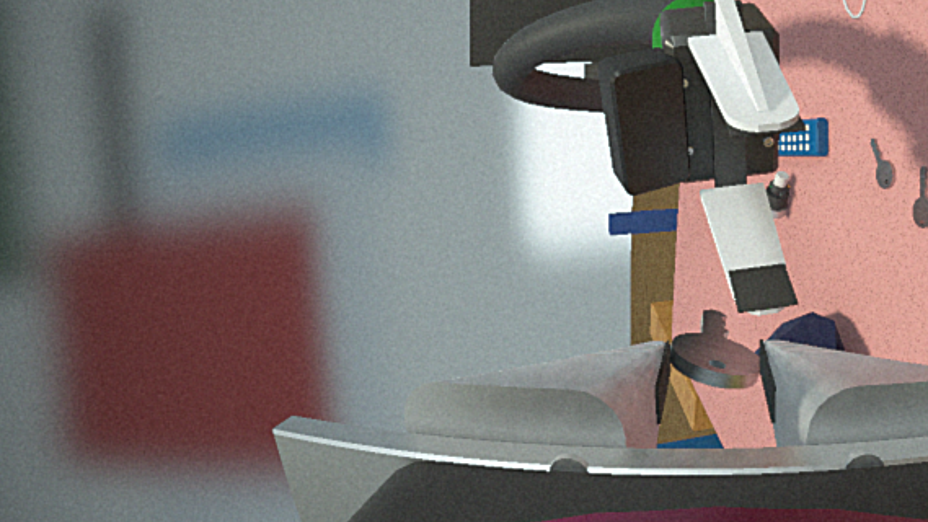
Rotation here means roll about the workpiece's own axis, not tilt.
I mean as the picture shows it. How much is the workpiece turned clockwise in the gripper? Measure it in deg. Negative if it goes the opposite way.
15
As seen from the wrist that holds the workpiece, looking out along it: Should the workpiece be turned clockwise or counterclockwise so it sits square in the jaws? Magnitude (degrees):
15° counterclockwise
